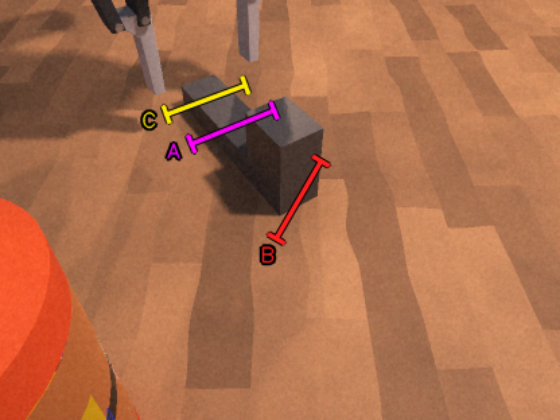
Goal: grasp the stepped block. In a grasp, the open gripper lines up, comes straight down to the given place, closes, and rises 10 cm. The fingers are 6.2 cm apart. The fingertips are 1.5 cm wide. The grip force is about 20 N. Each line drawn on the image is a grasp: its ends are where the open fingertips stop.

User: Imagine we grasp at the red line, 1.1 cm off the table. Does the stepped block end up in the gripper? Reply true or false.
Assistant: false
